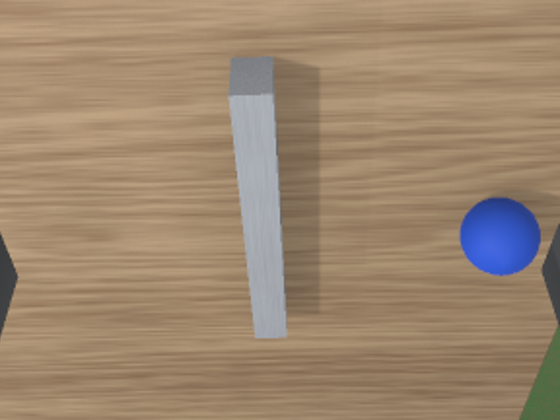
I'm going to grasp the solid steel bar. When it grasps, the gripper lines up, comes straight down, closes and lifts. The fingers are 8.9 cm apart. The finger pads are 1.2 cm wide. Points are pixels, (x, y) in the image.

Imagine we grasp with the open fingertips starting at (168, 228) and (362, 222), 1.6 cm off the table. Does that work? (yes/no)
yes
